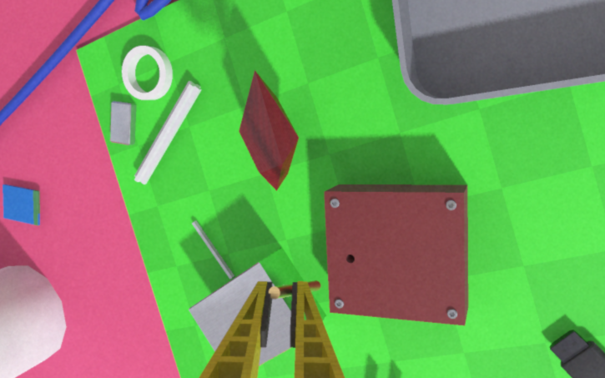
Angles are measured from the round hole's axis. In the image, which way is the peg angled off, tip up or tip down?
Tip down
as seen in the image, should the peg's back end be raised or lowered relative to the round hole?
it should be lowered.
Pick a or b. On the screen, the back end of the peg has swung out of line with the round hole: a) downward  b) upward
b
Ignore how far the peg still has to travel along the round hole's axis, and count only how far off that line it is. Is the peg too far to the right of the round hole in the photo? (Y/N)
N
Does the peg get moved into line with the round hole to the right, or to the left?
right
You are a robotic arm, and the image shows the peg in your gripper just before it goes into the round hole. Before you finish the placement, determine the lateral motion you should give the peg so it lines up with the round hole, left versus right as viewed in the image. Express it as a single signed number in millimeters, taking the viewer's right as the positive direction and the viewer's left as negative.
+2.3 mm
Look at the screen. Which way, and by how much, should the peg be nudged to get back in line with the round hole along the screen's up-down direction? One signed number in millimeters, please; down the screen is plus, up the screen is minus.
+0.8 mm
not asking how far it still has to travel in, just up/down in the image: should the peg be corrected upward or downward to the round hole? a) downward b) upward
a
